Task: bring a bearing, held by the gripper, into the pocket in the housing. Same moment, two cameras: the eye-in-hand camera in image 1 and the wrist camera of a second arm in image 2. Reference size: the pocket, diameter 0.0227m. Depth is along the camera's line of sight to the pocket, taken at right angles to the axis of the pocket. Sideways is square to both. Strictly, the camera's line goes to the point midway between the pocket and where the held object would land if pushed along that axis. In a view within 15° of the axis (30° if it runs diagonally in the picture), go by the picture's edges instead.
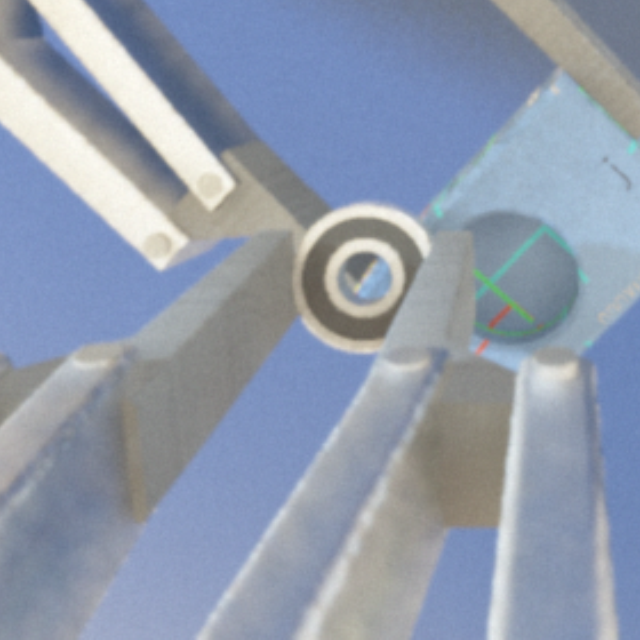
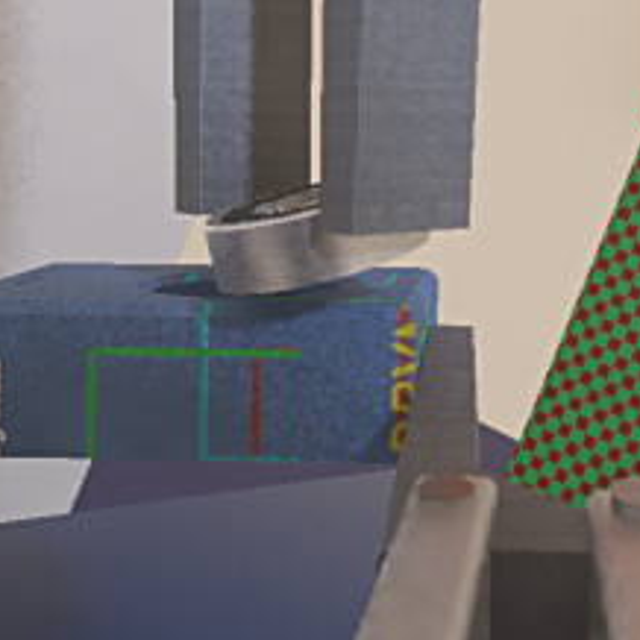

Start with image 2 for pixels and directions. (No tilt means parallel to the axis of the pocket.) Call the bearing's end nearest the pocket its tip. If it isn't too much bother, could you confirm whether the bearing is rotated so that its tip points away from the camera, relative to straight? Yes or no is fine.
Yes

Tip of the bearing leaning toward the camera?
No

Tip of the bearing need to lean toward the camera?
Yes

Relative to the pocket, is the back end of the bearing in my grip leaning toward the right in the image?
No

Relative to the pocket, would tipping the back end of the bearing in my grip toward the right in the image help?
Yes

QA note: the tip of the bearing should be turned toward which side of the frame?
Left

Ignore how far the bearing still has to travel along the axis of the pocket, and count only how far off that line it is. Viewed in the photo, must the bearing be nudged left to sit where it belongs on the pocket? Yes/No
Yes

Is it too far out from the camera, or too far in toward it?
Too far in toward the camera, 20 mm.

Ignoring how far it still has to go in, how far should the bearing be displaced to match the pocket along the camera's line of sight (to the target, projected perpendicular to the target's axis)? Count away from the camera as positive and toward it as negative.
+20 mm

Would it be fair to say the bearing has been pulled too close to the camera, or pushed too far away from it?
pulled
